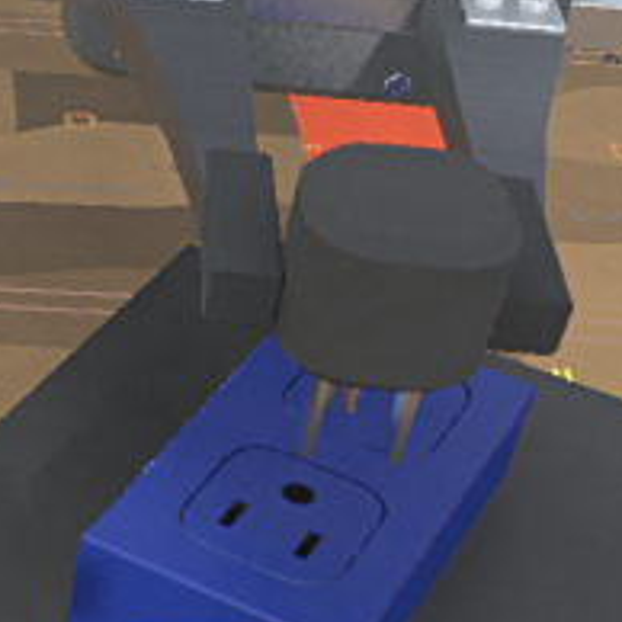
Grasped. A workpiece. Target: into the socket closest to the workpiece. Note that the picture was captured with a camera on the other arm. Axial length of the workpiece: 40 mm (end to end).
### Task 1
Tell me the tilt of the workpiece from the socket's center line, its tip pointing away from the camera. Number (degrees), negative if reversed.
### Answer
0

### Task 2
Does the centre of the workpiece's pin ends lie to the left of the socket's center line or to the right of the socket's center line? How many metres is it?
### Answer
0.0054 m right

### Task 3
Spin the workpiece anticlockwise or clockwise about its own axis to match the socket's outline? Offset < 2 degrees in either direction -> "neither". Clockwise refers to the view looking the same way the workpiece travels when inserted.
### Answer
clockwise

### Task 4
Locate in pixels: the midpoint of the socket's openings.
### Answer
(283, 512)

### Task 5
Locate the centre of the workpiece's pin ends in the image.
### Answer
(343, 430)

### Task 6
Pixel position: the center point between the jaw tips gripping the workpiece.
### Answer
(385, 313)

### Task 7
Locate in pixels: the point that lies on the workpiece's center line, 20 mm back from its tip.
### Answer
(376, 317)

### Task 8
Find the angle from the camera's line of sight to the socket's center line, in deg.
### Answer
53

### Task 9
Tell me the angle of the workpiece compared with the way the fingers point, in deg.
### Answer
90

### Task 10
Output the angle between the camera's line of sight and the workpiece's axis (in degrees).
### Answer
55

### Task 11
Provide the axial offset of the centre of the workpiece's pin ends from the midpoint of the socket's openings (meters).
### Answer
0.0166

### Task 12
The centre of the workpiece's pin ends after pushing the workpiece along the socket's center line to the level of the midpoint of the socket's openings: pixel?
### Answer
(318, 515)

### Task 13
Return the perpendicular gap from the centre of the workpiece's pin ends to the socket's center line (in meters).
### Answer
0.0056
